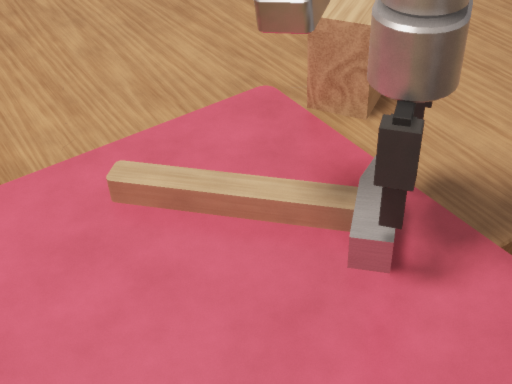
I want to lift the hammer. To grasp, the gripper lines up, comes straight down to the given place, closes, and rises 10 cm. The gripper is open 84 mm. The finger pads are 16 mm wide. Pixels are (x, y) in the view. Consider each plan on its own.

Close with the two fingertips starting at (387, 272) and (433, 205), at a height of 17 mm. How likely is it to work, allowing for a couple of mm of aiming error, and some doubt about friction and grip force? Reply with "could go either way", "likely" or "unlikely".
unlikely

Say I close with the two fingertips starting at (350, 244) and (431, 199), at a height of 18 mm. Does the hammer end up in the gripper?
No.
